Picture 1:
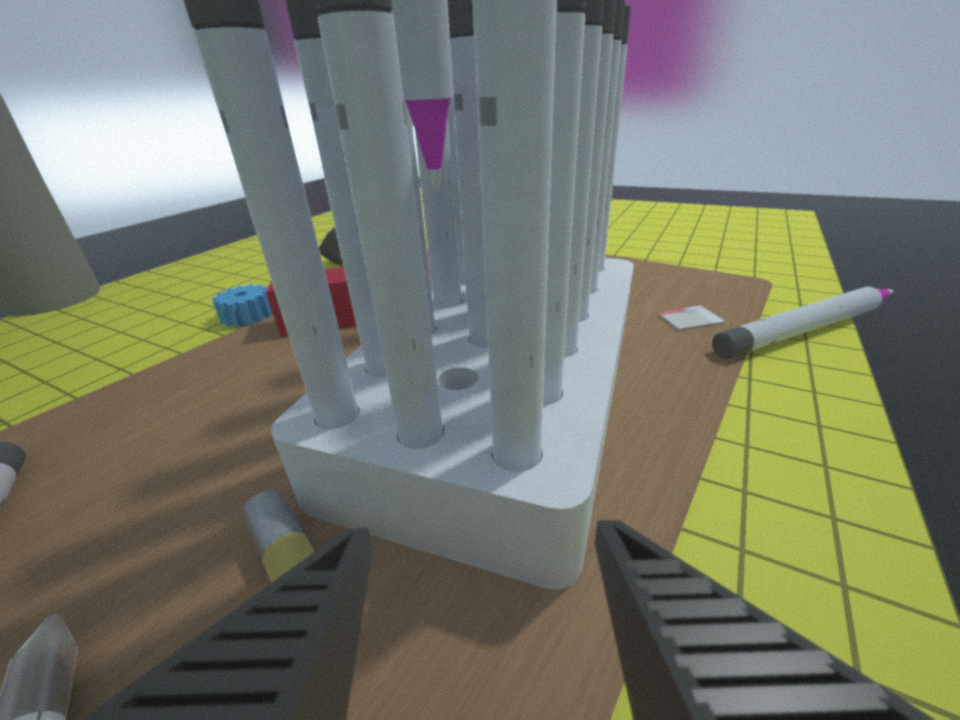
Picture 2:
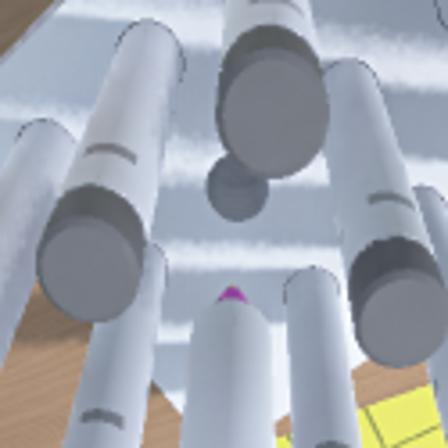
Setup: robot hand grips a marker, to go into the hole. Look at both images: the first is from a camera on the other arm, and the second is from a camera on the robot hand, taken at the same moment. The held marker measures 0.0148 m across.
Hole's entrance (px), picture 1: (458, 378)
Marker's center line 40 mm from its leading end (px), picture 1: (421, 31)
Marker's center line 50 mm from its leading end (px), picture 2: (229, 409)
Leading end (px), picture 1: (436, 190)
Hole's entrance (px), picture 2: (237, 188)
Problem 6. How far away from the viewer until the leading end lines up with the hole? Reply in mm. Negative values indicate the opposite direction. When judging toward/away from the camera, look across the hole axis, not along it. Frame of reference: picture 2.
+3.4
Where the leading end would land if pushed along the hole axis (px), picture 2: (237, 173)
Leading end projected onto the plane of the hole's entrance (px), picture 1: (453, 374)
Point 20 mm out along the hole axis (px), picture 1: (454, 332)
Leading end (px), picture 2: (233, 286)
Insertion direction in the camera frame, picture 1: [0.05, 0.85, 0.53]
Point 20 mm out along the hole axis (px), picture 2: (236, 216)
